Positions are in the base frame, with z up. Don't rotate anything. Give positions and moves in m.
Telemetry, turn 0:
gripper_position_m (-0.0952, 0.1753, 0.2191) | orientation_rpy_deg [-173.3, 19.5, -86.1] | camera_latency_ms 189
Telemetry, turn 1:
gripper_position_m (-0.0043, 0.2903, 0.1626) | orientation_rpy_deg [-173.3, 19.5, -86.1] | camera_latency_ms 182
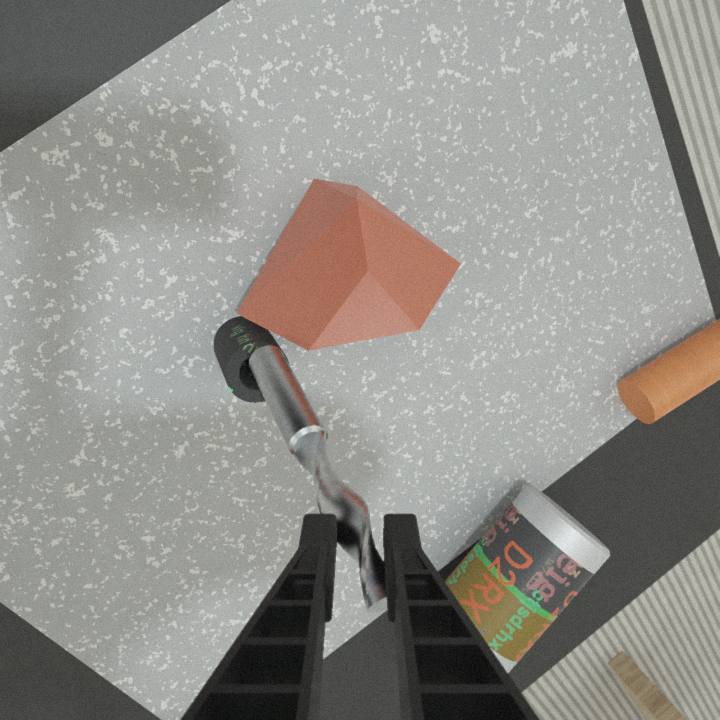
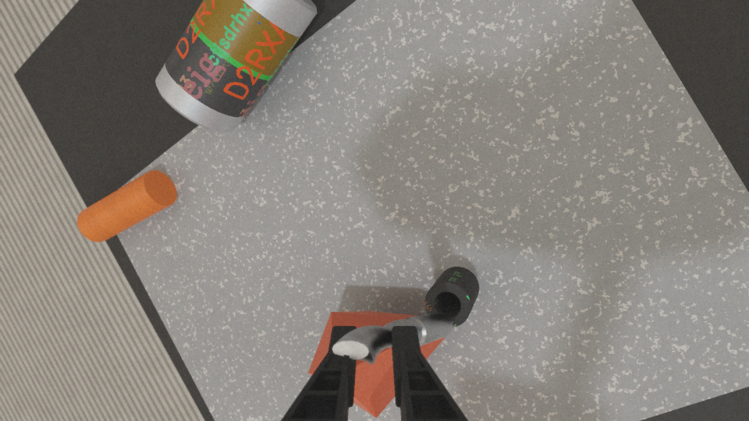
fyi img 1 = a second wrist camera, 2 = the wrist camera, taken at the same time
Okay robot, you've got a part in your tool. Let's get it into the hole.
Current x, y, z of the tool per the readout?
(-0.0043, 0.2903, 0.1626)
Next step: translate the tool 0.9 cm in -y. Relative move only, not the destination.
(0.0000, -0.0090, 0.0000)
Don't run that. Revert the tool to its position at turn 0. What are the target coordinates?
(-0.0952, 0.1753, 0.2191)
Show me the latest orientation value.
[-173.3, 19.5, -86.1]
